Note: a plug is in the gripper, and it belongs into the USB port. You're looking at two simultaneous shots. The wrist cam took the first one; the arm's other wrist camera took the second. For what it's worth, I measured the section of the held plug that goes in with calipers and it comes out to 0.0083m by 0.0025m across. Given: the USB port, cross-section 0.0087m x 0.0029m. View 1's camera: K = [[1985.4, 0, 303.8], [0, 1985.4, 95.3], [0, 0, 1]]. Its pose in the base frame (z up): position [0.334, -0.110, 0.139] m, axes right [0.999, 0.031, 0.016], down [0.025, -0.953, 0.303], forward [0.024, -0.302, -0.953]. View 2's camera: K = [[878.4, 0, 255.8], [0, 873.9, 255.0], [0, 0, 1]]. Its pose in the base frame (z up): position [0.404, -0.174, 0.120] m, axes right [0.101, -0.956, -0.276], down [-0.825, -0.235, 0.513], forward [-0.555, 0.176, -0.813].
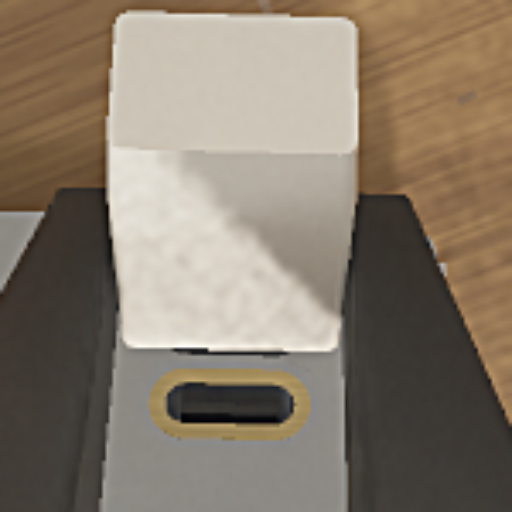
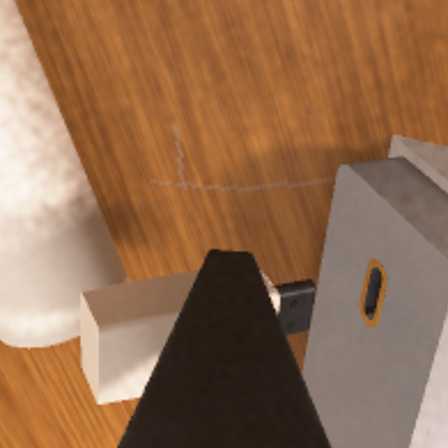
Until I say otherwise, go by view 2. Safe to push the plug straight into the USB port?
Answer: Yes. It's lined up and straight, so guide it straight in.
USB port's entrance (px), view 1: [229, 404]
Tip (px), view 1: [231, 338]
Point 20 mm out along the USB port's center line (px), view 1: [230, 269]
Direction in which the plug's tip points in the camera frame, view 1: [-0.04, 0.52, 0.85]
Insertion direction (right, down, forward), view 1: [-0.03, 0.53, 0.85]
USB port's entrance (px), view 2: [373, 293]
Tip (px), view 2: [309, 304]
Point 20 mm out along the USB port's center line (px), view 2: [243, 319]
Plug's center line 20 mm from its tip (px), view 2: [170, 332]
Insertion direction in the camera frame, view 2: [0.90, -0.16, 0.40]
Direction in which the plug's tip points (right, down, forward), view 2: [0.90, -0.15, 0.40]
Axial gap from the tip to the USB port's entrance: 10 mm
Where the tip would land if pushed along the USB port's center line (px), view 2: [372, 292]
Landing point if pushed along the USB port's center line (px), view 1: [231, 401]
